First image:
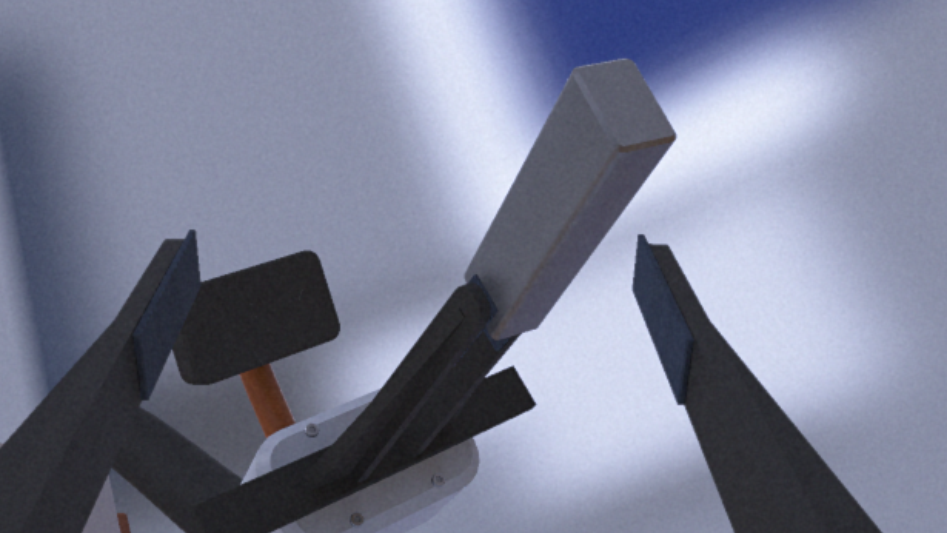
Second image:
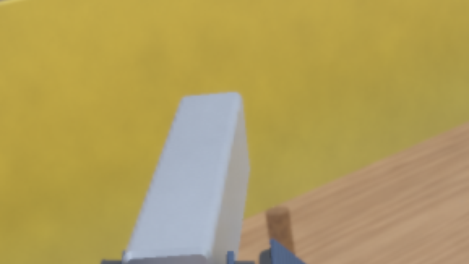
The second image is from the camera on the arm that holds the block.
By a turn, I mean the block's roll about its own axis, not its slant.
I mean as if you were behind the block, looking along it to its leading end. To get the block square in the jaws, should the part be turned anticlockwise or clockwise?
Clockwise
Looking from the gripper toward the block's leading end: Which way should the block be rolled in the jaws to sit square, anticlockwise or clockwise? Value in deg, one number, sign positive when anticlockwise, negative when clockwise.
-8
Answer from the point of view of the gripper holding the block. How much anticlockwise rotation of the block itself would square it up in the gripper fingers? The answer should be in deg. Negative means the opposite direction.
-8
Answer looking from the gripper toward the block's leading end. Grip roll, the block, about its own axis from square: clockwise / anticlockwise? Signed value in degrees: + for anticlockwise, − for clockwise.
8
